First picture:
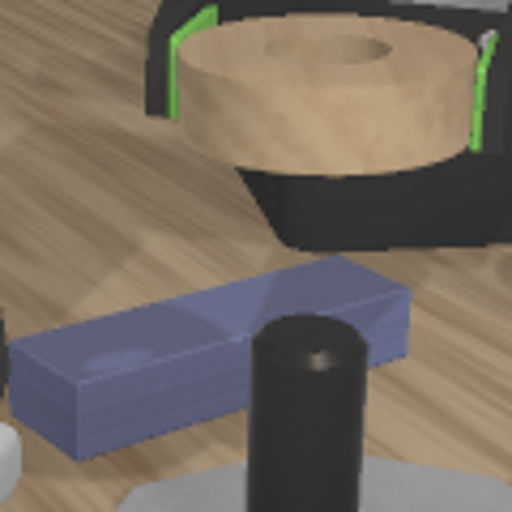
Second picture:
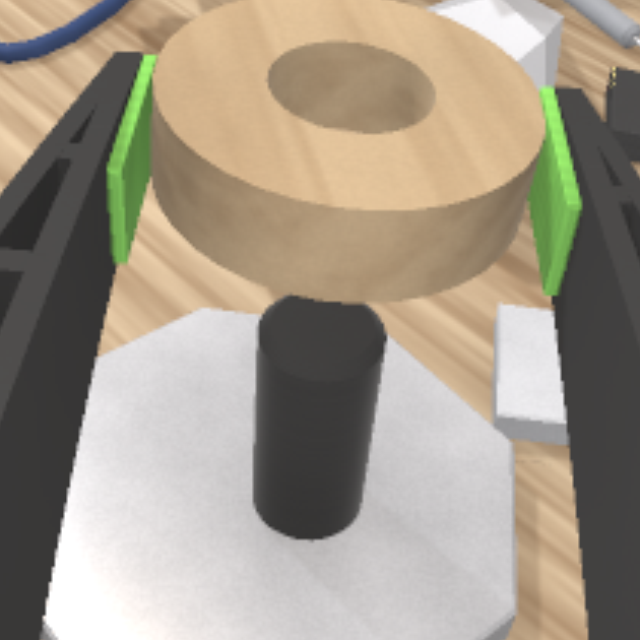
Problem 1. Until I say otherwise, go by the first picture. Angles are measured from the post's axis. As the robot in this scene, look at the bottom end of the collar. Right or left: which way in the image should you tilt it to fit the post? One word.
left
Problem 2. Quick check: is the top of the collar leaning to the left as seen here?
Yes.
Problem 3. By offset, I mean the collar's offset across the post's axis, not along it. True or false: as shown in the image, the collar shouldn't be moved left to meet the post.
False
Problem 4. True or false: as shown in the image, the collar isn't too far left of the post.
True
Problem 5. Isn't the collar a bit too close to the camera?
No
